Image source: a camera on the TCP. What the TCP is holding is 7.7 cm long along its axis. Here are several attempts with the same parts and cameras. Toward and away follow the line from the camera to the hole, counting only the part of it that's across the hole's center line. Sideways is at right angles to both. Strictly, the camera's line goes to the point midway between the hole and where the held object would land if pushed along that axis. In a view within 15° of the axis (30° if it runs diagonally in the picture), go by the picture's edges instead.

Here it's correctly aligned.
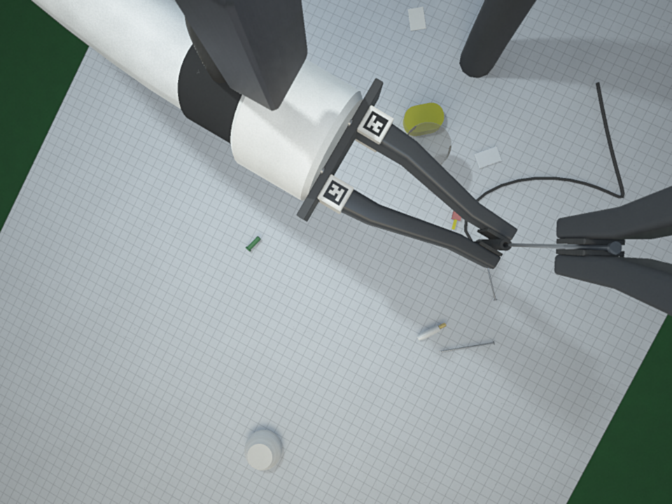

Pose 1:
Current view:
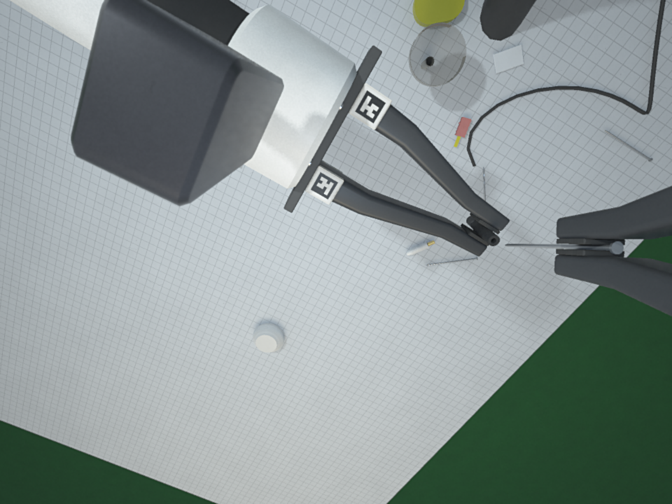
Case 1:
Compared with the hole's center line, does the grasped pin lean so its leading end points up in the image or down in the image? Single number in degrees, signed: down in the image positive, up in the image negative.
19

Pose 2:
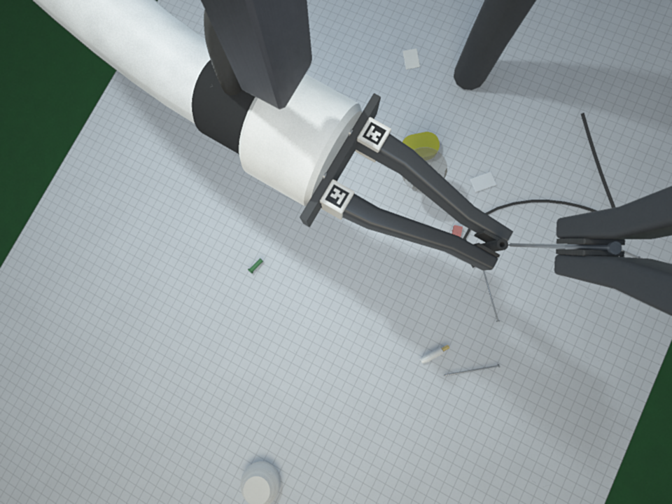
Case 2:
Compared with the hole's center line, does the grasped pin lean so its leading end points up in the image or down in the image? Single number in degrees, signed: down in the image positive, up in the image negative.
-6
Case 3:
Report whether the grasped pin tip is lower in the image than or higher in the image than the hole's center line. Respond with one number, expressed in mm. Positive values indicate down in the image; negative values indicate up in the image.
0.9

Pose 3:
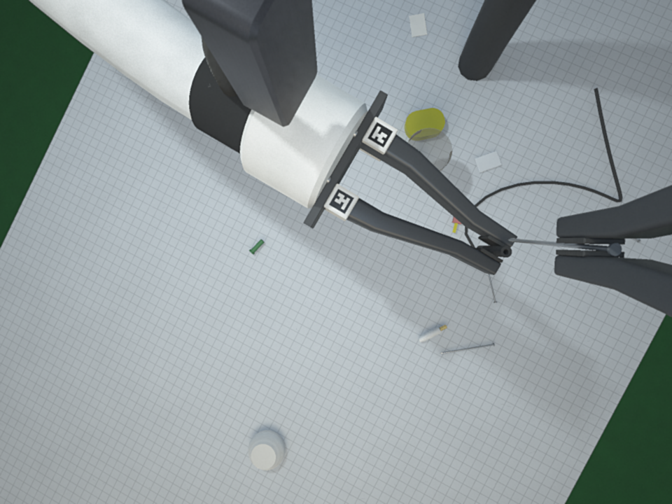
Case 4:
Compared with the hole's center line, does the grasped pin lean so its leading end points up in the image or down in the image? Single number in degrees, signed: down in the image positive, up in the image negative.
-3
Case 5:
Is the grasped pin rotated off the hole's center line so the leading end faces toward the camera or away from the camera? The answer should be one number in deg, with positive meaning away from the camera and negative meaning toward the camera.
0
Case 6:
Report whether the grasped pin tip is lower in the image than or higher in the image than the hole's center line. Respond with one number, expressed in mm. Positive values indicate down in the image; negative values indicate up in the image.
-7.5

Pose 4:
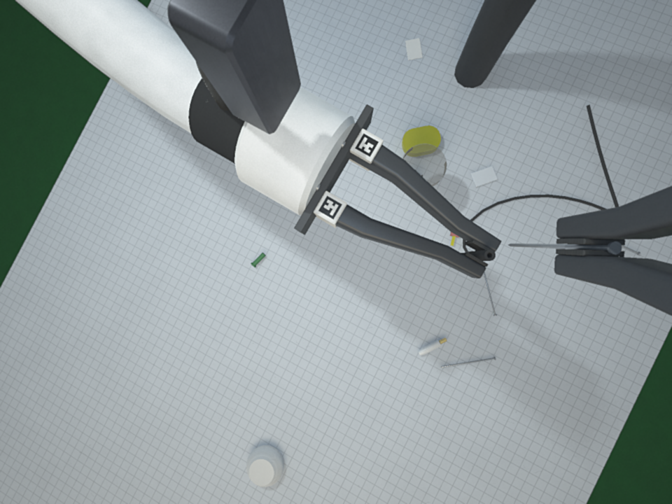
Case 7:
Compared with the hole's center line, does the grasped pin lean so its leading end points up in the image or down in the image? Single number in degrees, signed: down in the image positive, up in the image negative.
-4
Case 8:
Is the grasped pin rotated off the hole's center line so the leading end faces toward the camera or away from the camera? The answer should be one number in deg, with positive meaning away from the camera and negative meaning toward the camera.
-1
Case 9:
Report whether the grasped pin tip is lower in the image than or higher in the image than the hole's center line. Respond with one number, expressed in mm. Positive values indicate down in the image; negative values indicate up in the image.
-5.8

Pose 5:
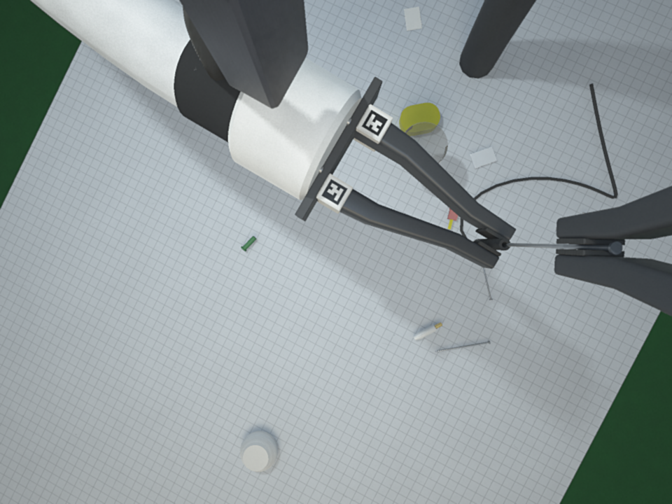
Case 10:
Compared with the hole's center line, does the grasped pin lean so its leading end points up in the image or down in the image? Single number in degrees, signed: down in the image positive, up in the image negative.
0
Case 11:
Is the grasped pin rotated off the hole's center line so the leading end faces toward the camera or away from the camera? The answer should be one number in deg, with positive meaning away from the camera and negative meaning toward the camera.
0

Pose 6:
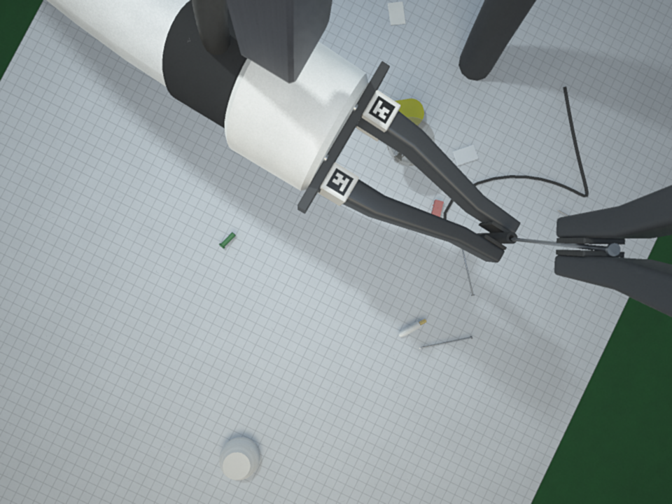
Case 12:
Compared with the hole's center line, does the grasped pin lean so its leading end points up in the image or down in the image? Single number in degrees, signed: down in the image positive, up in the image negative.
-3
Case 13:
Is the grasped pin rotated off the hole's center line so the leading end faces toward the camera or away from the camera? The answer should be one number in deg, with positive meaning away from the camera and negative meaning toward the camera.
8
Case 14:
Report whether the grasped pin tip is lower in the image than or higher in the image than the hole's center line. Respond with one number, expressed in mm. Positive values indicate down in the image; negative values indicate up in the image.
0.7

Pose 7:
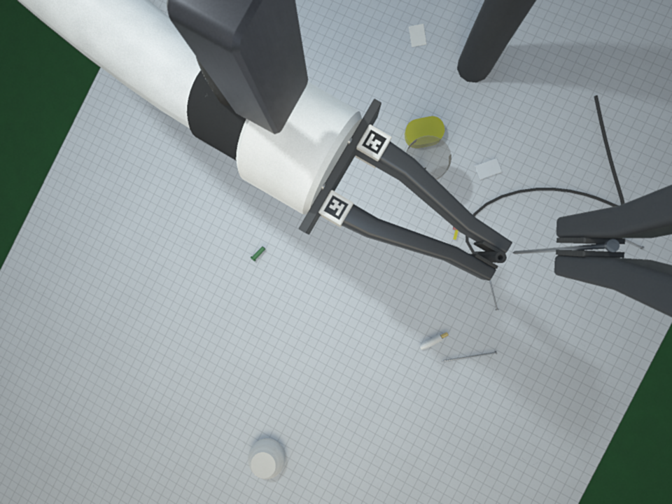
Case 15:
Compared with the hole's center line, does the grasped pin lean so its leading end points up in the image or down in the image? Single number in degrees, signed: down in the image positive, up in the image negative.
3
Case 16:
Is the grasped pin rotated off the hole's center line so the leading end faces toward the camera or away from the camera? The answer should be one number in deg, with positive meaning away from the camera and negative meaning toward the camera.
2
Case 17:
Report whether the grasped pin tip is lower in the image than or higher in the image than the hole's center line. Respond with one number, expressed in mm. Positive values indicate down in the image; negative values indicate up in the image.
-3.3
